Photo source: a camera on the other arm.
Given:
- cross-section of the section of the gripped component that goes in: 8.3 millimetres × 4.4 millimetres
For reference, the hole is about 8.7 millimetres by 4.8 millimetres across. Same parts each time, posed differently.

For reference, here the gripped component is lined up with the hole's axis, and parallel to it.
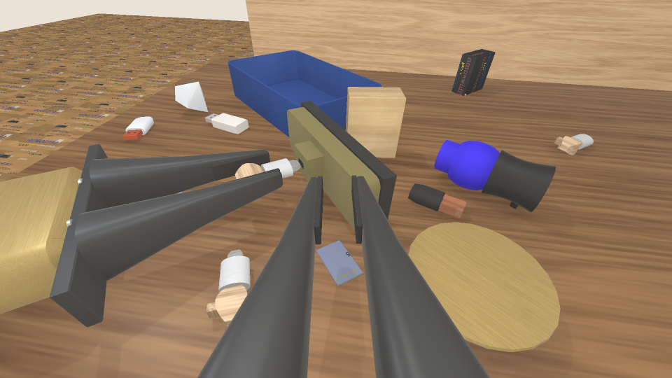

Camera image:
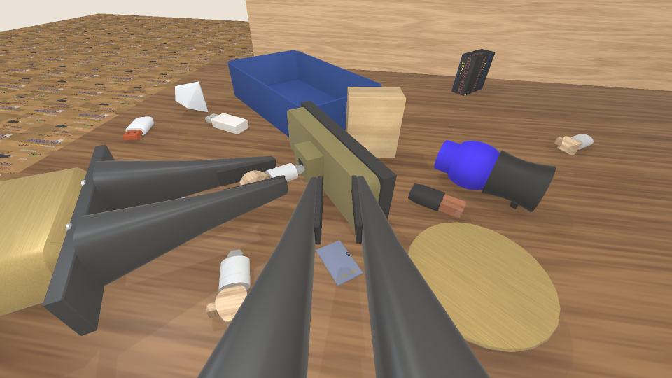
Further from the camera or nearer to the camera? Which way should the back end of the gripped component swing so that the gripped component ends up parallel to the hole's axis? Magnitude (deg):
Further, 3°
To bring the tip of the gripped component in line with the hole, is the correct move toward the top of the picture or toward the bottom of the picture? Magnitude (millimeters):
Up, 2.8 mm
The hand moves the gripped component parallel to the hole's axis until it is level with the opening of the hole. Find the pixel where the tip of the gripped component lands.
(303, 167)
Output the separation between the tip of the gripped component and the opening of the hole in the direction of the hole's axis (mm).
0.4 mm

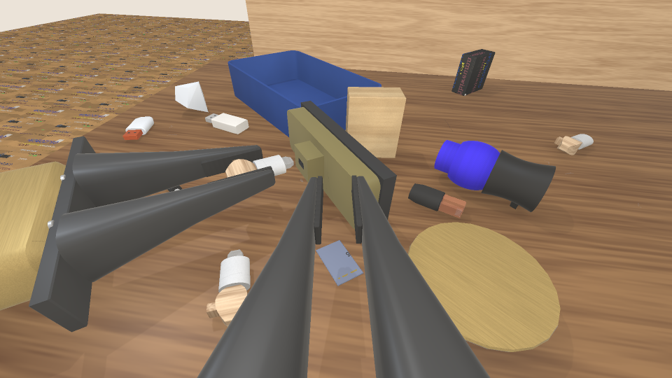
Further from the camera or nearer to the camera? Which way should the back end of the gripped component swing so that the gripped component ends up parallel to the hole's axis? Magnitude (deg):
Further, 1°
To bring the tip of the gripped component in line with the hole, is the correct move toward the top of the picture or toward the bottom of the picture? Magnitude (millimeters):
Down, 3.1 mm
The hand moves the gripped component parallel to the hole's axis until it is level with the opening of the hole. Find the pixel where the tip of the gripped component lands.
(301, 158)
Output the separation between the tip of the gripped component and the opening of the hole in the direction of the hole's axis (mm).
6.4 mm

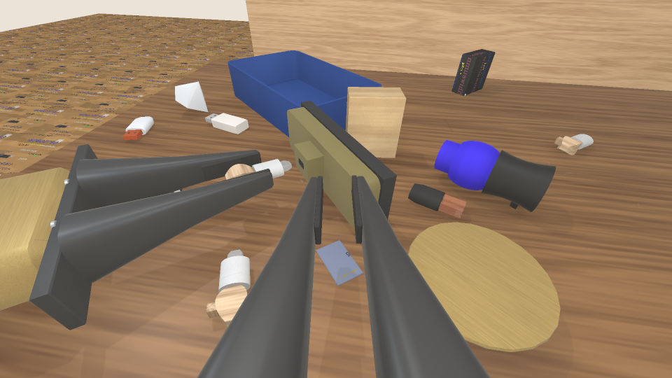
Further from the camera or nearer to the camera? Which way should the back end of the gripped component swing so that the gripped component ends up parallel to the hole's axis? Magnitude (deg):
0°
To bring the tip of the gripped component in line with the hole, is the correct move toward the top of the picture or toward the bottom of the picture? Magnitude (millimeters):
Down, 1.4 mm
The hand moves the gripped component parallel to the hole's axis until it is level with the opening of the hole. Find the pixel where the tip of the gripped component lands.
(300, 161)
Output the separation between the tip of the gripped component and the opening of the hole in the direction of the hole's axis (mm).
7.1 mm

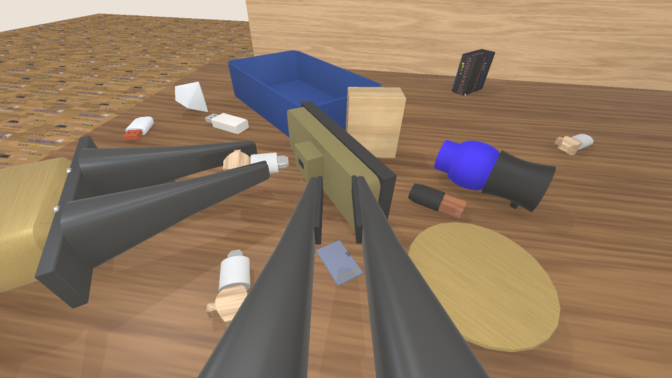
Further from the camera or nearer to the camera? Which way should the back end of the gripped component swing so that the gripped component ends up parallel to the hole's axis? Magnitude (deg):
Nearer, 15°
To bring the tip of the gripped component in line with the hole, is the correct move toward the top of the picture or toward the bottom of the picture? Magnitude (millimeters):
Down, 3.7 mm
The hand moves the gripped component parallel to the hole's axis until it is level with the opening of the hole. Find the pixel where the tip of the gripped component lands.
(298, 158)
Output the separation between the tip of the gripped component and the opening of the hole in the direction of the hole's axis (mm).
7.6 mm

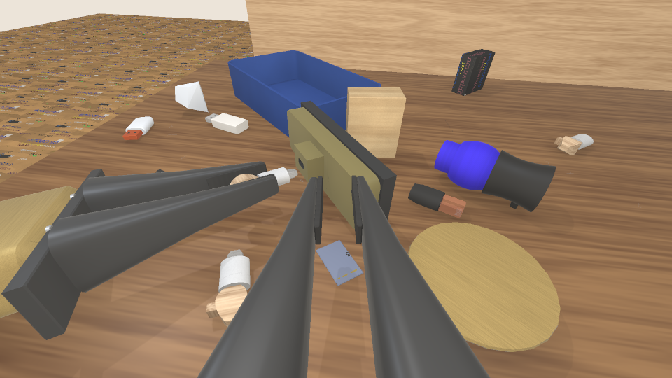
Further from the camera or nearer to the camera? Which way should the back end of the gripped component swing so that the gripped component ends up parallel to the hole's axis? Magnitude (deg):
Further, 1°
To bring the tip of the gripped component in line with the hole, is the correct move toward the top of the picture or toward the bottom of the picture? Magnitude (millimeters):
Up, 4.5 mm
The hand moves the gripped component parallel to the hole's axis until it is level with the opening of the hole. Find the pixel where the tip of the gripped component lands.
(305, 169)
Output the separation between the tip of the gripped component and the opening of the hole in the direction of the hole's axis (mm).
6.6 mm

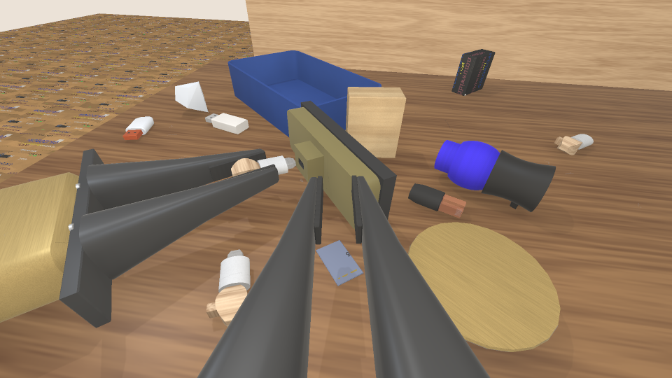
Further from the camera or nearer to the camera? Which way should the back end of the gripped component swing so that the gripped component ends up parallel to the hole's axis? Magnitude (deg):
Nearer, 2°
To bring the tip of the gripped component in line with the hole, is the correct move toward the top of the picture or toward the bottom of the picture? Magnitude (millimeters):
Down, 2.2 mm
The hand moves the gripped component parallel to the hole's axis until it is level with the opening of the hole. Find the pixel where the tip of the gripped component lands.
(298, 160)
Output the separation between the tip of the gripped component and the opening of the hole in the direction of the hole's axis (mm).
2.7 mm

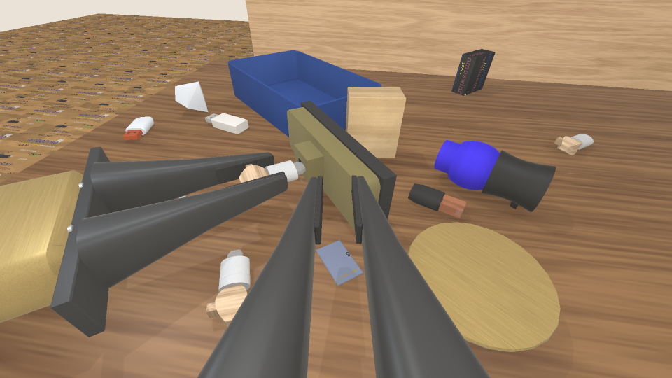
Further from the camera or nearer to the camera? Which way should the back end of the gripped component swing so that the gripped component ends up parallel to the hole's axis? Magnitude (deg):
0°
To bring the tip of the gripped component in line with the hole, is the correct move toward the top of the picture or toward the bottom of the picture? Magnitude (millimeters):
Up, 2.6 mm
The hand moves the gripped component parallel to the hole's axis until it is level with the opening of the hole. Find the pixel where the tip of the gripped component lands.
(304, 166)
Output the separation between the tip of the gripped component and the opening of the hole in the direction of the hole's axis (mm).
0.2 mm
